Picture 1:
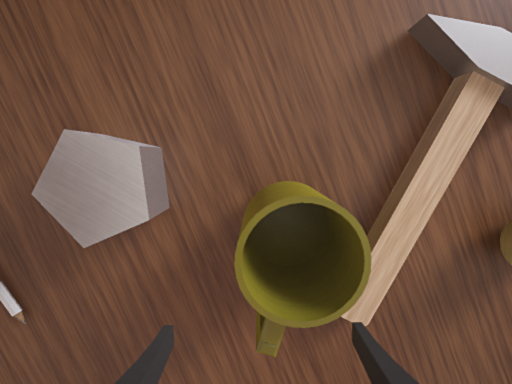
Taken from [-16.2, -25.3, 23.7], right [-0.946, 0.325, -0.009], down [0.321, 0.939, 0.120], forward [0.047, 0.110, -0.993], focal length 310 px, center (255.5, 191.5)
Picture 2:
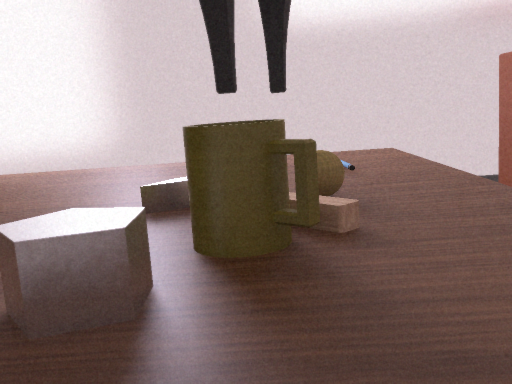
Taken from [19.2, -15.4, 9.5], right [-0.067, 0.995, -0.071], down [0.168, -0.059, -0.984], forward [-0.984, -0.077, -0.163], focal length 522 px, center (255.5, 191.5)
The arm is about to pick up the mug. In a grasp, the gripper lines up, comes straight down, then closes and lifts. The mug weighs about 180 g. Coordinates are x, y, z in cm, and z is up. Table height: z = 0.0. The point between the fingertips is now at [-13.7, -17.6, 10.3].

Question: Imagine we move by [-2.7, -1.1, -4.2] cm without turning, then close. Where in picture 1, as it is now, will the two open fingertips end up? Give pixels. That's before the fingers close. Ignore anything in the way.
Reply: [229, 263] and [368, 260]

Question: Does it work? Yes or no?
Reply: Yes

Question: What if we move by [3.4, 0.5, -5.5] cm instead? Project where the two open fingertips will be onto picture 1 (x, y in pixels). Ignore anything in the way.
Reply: [151, 306] and [278, 304]

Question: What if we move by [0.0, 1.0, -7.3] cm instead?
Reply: [207, 286] and [324, 284]

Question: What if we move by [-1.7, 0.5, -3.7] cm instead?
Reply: [221, 296] and [363, 293]

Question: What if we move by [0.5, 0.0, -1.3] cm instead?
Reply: [171, 322] and [334, 319]

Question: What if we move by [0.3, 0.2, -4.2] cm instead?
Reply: [188, 298] and [326, 295]

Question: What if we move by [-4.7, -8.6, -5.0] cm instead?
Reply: [220, 130] and [361, 126]
